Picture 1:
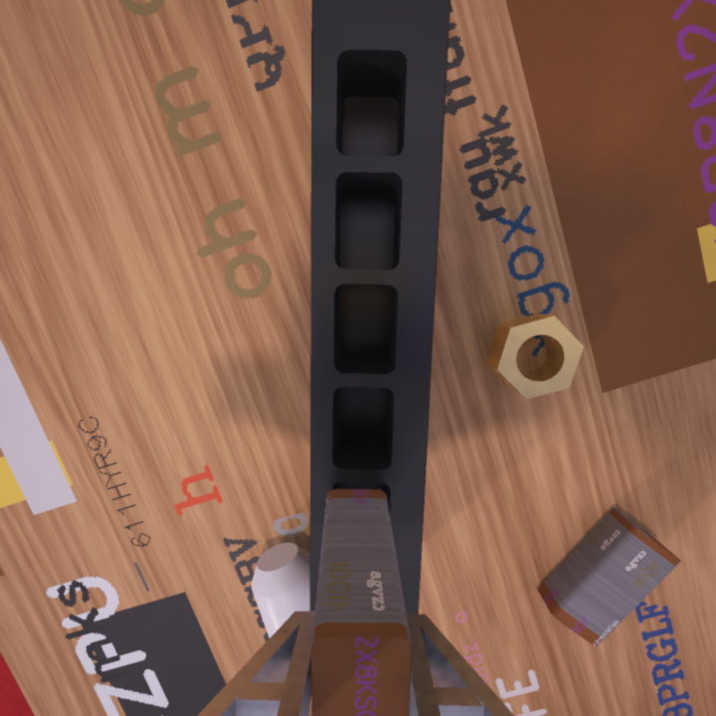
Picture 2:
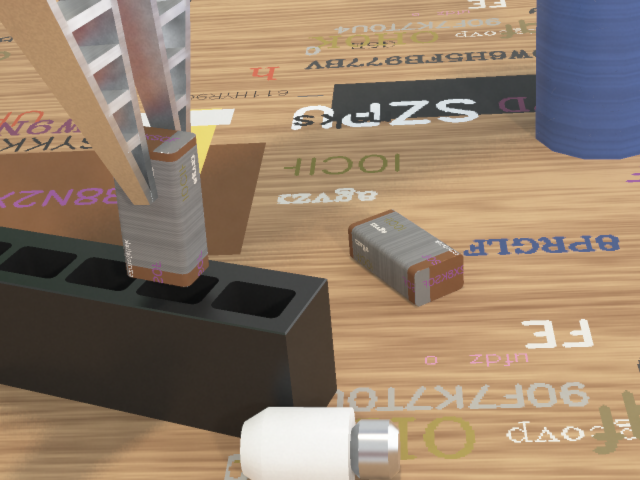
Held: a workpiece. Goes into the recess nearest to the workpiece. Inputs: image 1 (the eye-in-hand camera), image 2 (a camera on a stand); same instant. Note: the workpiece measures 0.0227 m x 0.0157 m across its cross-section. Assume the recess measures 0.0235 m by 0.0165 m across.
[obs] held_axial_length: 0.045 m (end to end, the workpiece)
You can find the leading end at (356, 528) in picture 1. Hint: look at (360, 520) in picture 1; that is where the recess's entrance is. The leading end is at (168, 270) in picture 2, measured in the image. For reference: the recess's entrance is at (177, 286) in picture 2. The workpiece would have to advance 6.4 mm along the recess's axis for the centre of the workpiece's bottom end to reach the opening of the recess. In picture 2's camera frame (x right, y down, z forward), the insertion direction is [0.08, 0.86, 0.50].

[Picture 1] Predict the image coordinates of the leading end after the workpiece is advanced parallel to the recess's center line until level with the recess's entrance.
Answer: (356, 515)
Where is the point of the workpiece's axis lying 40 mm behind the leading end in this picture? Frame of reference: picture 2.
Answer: (154, 155)
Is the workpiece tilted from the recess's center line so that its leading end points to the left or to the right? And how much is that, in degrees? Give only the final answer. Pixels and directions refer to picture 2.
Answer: Left, 2.3 degrees
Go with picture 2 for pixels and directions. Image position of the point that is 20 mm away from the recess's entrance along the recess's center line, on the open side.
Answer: (168, 232)
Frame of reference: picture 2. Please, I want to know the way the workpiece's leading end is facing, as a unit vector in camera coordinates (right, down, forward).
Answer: [0.04, 0.88, 0.48]
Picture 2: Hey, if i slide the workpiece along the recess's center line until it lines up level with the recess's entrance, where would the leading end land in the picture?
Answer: (171, 287)
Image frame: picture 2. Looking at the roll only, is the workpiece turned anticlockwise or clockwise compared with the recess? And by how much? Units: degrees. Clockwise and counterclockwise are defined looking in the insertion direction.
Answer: Anticlockwise, 0.8 degrees
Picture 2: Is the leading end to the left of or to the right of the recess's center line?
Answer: Left
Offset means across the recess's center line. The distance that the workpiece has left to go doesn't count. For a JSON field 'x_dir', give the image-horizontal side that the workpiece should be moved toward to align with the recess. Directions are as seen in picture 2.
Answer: right
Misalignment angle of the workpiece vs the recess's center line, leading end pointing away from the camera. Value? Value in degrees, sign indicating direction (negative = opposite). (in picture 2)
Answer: -0.8
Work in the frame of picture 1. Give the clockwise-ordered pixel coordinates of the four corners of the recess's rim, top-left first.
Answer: (331, 481), (391, 482), (388, 559), (331, 557)
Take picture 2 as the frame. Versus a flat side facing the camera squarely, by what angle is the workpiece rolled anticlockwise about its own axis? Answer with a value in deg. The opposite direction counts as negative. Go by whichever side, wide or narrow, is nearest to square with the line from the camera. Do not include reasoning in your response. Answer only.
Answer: -32.4
